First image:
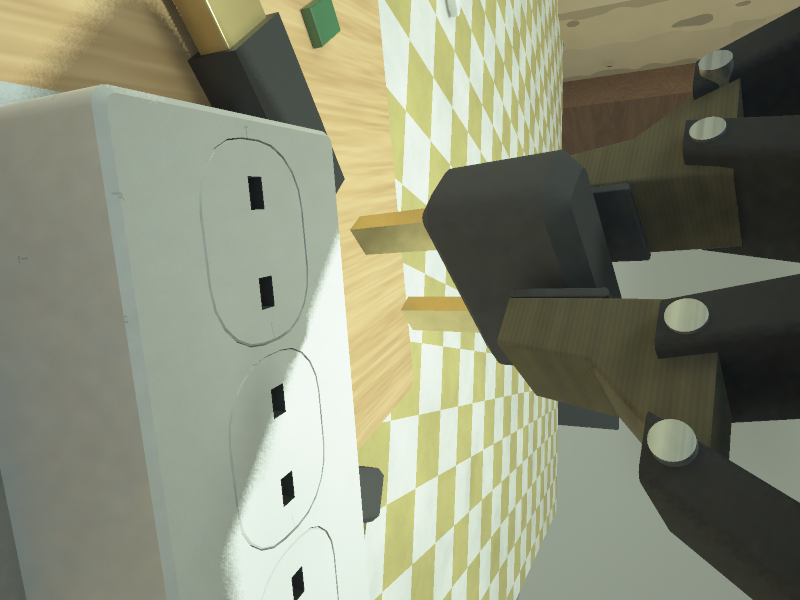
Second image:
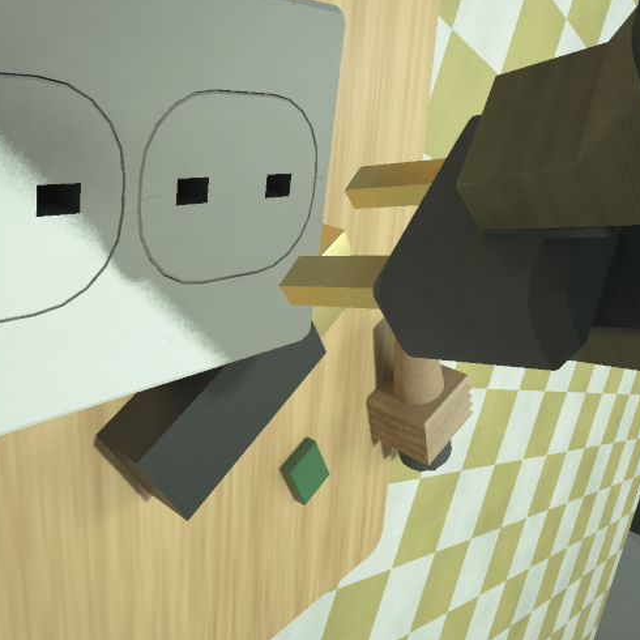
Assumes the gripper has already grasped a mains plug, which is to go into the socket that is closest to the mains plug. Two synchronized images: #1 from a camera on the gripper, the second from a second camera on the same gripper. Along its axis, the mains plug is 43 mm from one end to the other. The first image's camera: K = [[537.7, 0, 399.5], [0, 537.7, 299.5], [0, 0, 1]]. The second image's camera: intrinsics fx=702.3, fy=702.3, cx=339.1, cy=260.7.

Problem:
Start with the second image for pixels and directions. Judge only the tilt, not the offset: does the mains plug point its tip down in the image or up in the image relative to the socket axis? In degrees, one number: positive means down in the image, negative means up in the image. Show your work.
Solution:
Tip at [325, 231]
20 mm back along its center line: [437, 227]
If it were straight, that would be at [432, 263]
The difference has a component of 35.7 px up in the image
At about 7.09 px/mm, that's 35.7 / 7.09 = 5.0 mm
Its back end leans asin(5.0 / 20) = 14° that way, so its tip points down in the image
Answer: +14

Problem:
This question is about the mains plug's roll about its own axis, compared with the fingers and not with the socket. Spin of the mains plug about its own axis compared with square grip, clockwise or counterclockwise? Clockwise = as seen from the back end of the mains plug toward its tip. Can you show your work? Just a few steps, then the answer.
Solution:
Across its tip, its midline runs from [320, 221] to [330, 240]
Square in the fingers, that would run from [319, 223] to [331, 239]
So it's rolled about 10° clockwise
Answer: Clockwise

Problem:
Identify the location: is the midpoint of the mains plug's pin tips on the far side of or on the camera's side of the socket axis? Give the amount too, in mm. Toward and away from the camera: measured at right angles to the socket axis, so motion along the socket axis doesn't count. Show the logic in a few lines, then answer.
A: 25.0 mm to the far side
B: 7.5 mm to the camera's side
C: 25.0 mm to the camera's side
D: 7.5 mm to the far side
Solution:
The second image: tip at [325, 231], socket at [238, 188]
The first image: tip at [386, 276], socket at [261, 243]
Let g be the gap along the axis, d the offset away from the second image's camera, and s the offset downward in the second image
s ≈ 2.9 mm
In the second image it looks 14.9 mm out along the axis: 0.7 g + 0.72 d - 0.01 s = 14.9
In the first image it looks 8.0 mm across the axis (down is positive): -0.98 d + 0.21 s = 8.0
Solving: g = 29.1 mm, d = -7.5 mm
Answer: B

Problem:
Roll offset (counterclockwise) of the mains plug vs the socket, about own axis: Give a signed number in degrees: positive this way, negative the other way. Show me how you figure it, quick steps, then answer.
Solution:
Across its tip, its midline runs from [320, 221] to [330, 240]
Matched to the socket, that would run from [324, 218] to [326, 243]
So it's rolled about 36° counterclockwise
Answer: +36
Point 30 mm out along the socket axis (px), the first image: [385, 237]
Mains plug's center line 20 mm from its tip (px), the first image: [471, 274]
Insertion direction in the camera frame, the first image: [-0.93, 0.00, 0.38]
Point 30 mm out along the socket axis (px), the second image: [361, 222]
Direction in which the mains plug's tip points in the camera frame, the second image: [-0.80, 0.00, 0.60]
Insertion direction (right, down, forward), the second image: [-0.77, -0.25, 0.59]
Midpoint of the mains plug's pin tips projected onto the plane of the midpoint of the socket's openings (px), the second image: [205, 195]
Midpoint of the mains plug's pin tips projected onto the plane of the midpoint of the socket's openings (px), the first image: [267, 278]

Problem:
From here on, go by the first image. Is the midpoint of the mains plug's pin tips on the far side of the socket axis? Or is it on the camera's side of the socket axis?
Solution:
Far side

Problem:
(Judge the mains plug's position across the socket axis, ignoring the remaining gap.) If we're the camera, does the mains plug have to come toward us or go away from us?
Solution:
toward us

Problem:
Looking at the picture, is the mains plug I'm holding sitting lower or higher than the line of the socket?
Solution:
lower
